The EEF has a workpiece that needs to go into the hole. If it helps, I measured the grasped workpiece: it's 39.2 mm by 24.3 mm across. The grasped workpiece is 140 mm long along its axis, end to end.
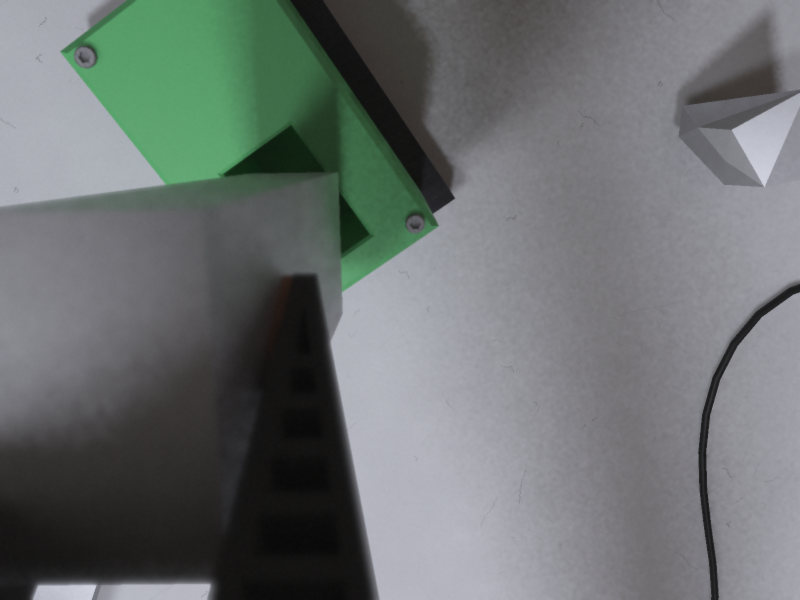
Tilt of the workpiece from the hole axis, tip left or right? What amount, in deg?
5° right
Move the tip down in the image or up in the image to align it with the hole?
up
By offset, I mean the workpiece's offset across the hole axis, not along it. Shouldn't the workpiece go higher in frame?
Yes
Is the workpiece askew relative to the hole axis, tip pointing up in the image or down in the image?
down
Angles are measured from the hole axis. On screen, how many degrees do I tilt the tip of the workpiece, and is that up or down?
7°, up
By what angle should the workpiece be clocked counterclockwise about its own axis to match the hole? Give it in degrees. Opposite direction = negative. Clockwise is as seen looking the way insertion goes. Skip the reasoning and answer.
+34
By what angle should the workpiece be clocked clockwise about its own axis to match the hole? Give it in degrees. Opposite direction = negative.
-34
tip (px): (296, 244)
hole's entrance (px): (297, 205)
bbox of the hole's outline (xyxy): [222, 125, 370, 280]
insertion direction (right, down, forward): [-0.07, -0.30, 0.95]
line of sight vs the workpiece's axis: 11°
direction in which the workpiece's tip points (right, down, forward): [0.01, -0.18, 0.98]
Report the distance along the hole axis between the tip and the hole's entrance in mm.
Can't tell exactly from nearly end-on: about 13 to 37 mm. A side view would help.
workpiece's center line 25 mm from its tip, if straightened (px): (290, 268)
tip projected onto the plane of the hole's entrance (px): (300, 229)
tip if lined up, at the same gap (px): (293, 218)
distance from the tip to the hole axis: 7 mm
